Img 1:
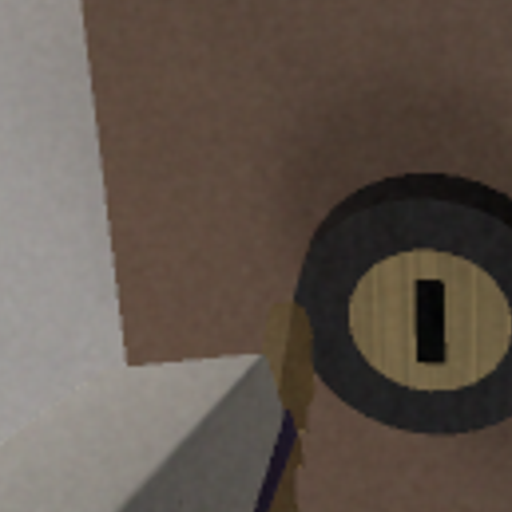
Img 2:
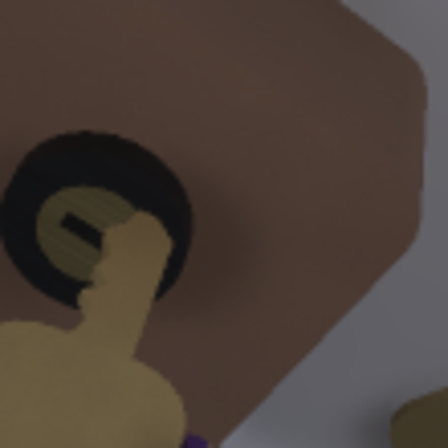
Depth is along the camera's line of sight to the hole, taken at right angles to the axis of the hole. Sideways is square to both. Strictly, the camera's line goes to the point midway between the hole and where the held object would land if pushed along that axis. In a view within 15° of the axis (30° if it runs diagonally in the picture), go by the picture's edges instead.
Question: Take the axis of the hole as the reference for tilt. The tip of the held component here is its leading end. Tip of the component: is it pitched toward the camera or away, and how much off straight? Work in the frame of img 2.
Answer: Toward, 5°
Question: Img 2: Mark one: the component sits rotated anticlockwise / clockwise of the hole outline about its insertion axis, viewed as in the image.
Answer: anticlockwise
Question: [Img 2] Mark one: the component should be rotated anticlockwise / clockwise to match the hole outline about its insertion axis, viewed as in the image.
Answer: clockwise
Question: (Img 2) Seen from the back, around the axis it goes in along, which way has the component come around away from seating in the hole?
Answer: Counterclockwise
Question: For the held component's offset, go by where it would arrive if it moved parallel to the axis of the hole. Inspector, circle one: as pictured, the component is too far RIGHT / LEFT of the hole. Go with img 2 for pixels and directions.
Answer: Right
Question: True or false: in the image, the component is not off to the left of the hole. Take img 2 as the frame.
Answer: True
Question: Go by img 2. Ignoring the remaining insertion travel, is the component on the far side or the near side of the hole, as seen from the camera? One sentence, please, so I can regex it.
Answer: It is on the near side.
